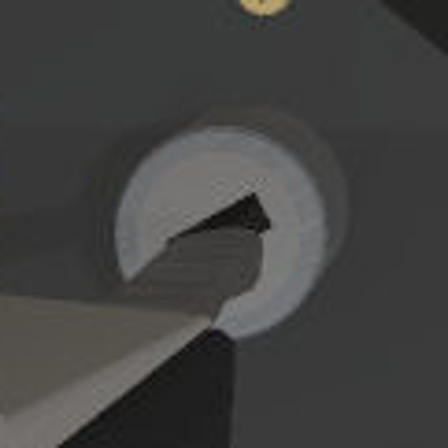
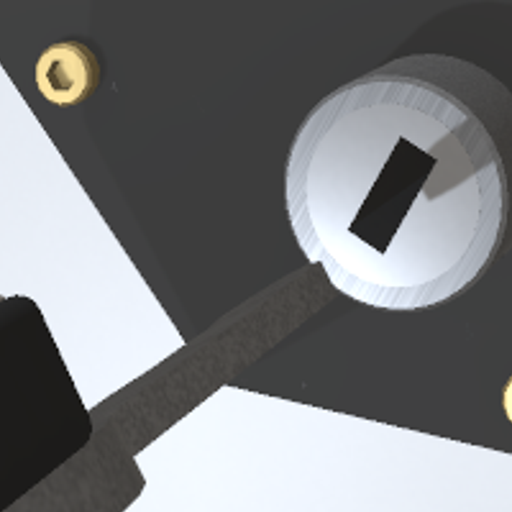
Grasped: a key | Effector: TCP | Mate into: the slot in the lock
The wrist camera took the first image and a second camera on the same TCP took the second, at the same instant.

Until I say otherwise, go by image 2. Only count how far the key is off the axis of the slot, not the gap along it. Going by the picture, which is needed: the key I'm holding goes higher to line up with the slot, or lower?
higher
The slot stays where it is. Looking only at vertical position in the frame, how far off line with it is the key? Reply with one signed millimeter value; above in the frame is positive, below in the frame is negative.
-3.9 mm
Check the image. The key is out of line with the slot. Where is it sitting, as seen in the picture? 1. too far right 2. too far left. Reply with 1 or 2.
2
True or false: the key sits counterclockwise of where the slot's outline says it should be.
False.
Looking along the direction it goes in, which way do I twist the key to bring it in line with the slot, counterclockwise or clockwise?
Twist it 30° counterclockwise.
